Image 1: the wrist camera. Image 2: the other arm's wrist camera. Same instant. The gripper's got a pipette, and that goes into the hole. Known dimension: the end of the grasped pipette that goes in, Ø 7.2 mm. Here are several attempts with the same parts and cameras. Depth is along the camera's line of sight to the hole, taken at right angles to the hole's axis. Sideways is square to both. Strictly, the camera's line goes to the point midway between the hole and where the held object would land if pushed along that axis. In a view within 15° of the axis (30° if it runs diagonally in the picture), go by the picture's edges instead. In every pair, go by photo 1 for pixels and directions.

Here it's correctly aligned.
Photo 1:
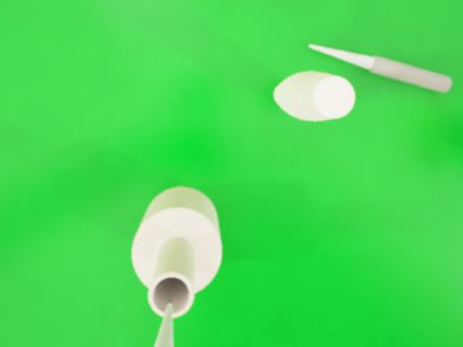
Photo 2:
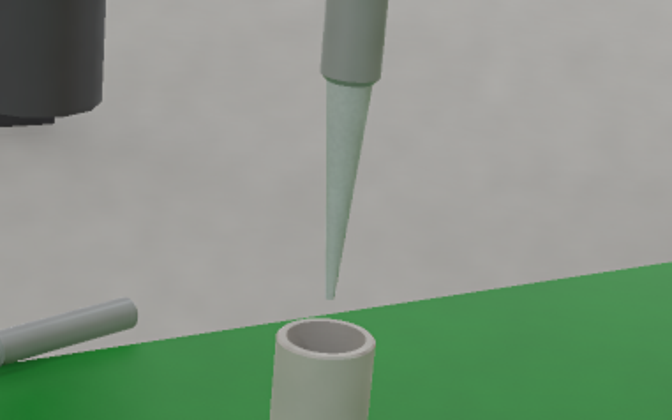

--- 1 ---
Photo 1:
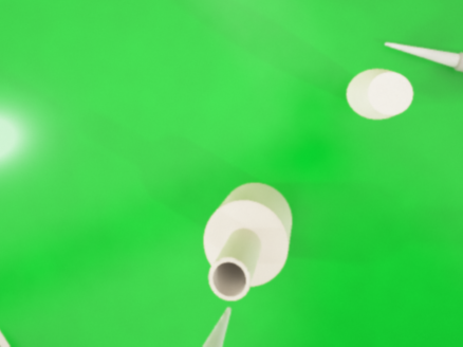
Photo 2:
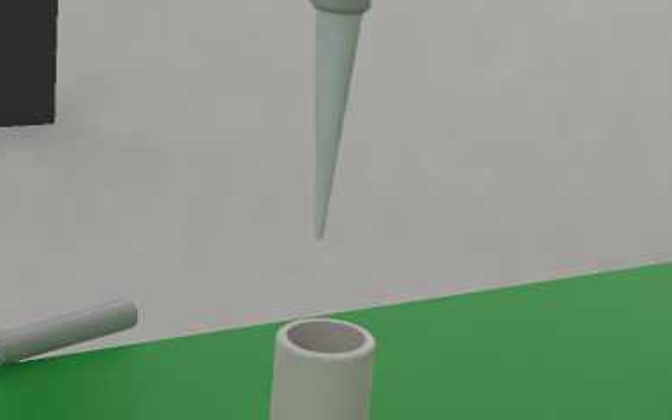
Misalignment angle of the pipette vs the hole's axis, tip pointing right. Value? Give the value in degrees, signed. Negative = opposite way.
1
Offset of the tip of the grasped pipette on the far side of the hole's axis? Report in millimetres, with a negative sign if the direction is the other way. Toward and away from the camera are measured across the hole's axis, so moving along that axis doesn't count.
0.9
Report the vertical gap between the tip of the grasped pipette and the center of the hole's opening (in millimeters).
17.9 mm

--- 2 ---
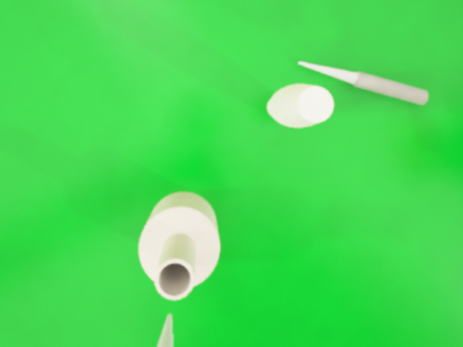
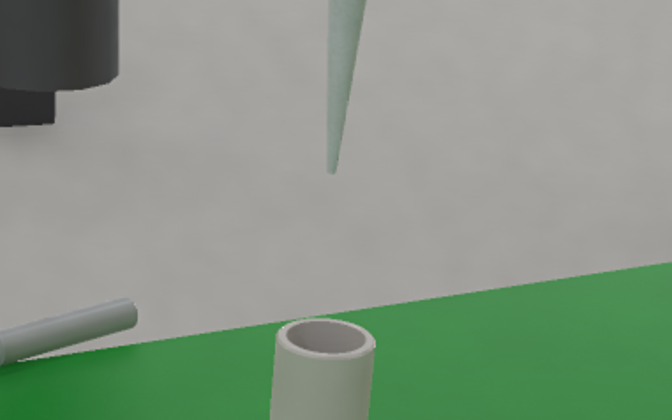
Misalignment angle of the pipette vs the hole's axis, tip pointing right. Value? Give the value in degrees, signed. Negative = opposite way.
0
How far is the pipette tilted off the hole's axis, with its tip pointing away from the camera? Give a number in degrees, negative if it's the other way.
0
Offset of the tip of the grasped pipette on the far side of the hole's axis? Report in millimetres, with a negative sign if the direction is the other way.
1.5
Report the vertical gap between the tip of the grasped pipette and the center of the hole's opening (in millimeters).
27.9 mm

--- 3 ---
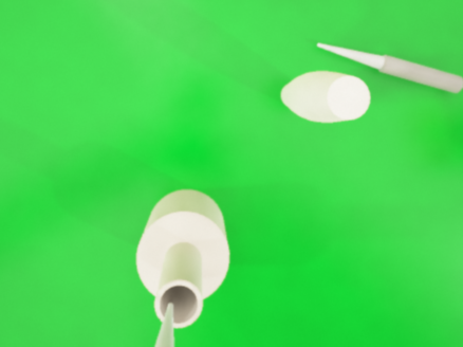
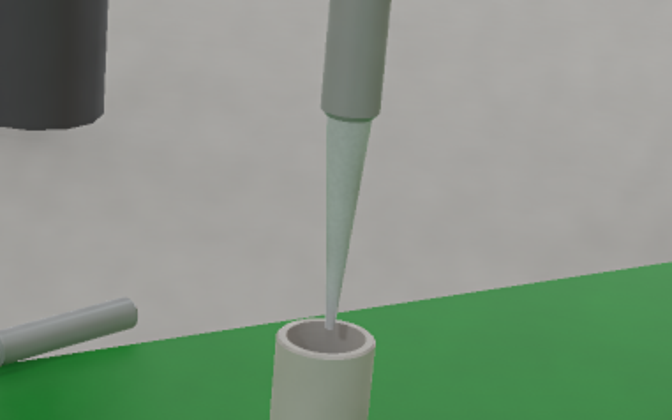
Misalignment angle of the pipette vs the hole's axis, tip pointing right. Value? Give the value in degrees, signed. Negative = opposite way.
0
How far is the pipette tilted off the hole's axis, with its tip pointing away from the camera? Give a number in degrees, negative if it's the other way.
0
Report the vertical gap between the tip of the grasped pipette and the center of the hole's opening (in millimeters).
0.5 mm
